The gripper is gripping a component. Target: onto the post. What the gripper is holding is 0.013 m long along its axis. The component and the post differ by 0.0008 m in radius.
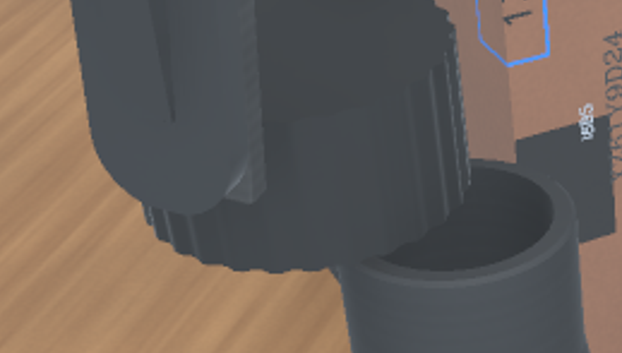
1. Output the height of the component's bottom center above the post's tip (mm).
1

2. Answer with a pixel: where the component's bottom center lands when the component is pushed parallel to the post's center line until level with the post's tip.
x=312, y=199

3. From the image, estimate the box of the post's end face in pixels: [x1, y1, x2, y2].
[336, 158, 570, 280]

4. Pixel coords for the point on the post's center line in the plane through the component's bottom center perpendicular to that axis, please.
x=453, y=202

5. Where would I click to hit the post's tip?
x=454, y=216

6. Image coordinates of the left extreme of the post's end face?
x=337, y=230

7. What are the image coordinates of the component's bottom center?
x=309, y=185

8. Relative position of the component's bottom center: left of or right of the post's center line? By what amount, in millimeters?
11 mm left

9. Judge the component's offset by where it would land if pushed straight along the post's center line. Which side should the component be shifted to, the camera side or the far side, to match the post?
The camera side, 6 mm.

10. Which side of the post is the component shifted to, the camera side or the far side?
The far side, 6 mm.

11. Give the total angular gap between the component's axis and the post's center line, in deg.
0
